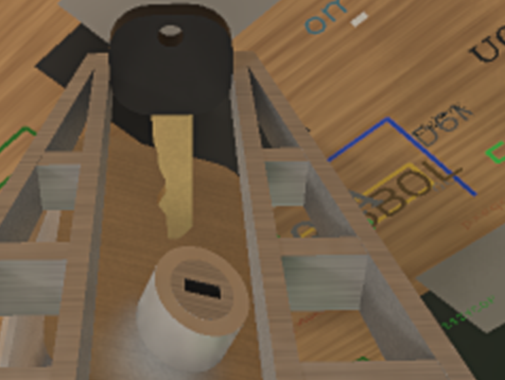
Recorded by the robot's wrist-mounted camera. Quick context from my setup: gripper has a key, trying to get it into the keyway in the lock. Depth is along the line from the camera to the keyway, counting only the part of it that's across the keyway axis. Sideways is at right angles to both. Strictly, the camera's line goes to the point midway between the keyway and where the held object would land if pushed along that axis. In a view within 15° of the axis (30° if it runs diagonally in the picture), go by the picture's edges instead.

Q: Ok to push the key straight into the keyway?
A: Not yet. Swing the key's back end 18° right and 8° away from the camera, pivoting on its leading end. Move the key 9.2 mm right. Then push it straight in.
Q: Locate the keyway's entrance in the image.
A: x=202, y=288
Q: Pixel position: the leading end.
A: x=173, y=234
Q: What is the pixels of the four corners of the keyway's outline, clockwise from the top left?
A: x=183, y=278, x=219, y=286, x=220, y=299, x=184, y=291
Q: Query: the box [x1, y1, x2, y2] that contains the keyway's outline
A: [183, 278, 220, 299]
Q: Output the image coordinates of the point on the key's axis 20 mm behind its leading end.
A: x=172, y=151
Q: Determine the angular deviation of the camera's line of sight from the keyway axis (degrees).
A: 43
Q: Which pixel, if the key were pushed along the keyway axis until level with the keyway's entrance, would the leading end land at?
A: x=159, y=262
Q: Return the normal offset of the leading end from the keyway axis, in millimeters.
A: 9.2
